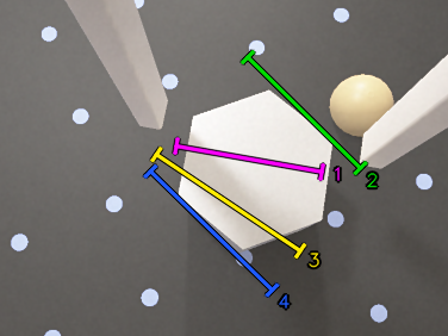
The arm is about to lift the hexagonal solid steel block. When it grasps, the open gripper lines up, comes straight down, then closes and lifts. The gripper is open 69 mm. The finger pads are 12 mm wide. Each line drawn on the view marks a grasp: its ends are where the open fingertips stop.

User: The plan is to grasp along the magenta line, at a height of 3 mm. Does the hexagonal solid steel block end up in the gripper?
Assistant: Yes
